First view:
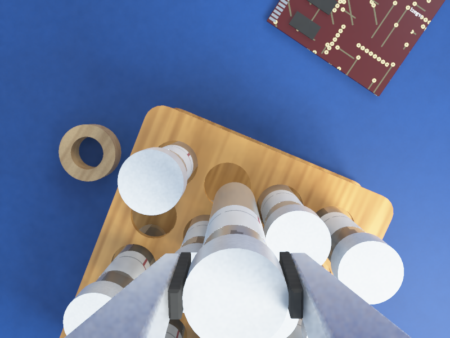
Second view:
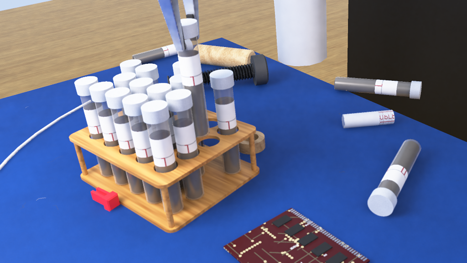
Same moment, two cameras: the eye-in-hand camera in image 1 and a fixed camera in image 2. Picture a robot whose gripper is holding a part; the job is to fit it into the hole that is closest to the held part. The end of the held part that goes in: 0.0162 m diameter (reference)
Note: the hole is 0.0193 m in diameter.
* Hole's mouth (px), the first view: (227, 185)
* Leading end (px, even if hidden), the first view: (234, 202)
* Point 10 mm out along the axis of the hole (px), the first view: (226, 189)
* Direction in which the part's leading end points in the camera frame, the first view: [0.02, -0.12, 0.99]
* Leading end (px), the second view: (200, 133)
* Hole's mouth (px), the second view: (208, 141)
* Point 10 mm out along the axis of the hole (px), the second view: (207, 130)
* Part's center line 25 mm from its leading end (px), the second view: (196, 106)
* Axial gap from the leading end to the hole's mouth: 8.3 mm
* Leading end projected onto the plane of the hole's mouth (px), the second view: (201, 142)
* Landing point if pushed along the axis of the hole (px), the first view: (234, 198)
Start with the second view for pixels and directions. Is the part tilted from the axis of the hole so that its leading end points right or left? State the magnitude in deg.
0°
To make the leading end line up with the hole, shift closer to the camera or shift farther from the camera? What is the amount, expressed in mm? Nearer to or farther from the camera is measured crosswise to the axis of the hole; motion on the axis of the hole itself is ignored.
0.2 mm farther
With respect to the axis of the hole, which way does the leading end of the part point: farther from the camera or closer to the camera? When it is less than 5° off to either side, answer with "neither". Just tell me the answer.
neither
